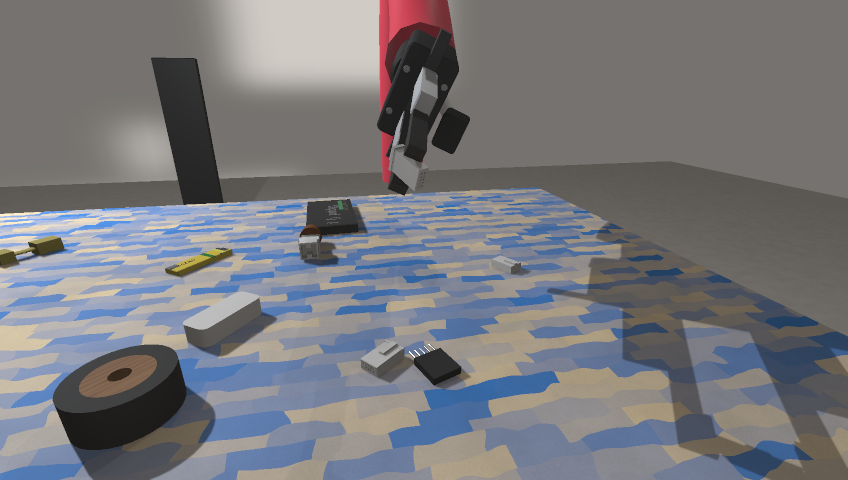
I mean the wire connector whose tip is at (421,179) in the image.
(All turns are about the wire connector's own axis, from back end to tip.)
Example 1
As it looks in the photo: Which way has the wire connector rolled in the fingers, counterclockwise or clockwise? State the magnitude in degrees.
Counterclockwise, 14°
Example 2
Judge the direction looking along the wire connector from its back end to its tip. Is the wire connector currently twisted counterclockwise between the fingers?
No
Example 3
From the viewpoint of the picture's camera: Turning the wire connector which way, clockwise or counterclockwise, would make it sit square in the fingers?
Clockwise
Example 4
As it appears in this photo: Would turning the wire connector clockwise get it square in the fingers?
Yes
